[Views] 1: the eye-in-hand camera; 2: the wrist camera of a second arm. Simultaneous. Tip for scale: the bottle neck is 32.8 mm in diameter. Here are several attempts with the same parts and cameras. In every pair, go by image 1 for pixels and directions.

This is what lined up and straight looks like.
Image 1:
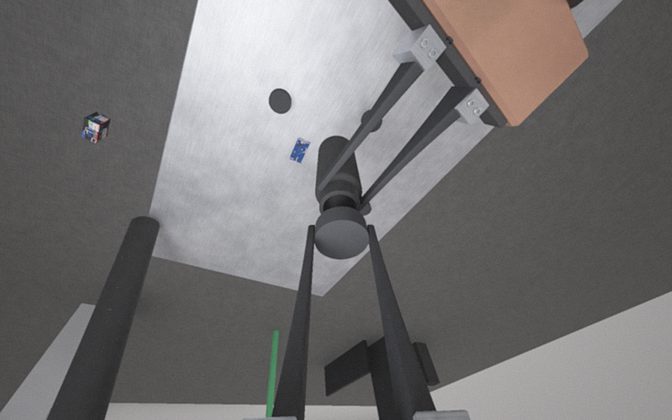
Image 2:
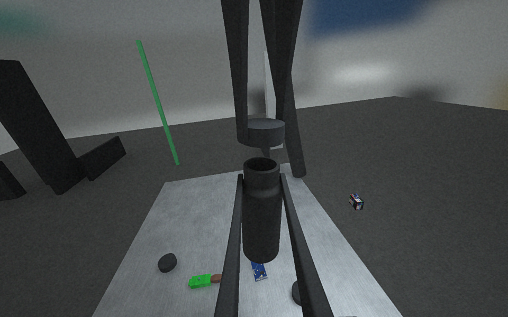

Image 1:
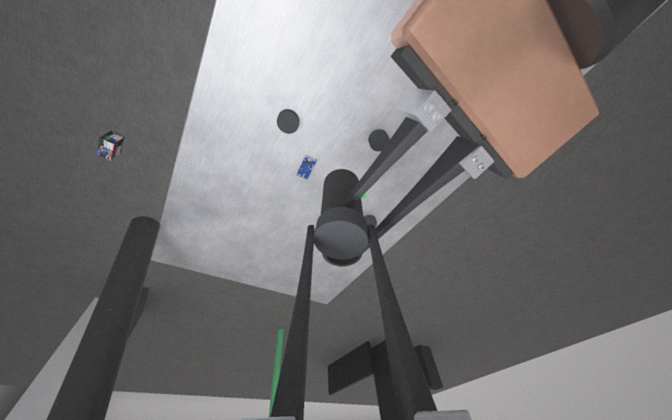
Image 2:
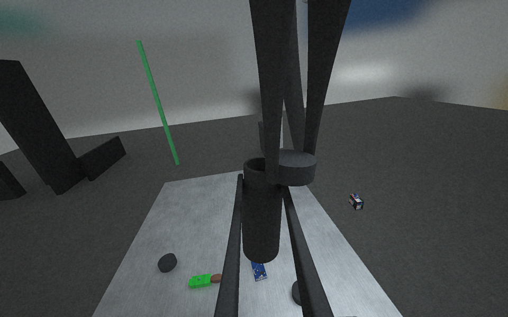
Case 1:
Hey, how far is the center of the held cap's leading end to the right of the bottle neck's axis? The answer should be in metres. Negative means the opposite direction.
0.000
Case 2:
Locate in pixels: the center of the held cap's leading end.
(341, 226)
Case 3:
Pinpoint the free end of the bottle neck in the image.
(342, 254)
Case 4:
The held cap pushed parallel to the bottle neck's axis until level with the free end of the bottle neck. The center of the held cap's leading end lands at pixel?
(341, 225)
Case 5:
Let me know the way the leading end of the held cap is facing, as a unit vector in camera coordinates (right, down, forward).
[0.06, -0.63, 0.77]
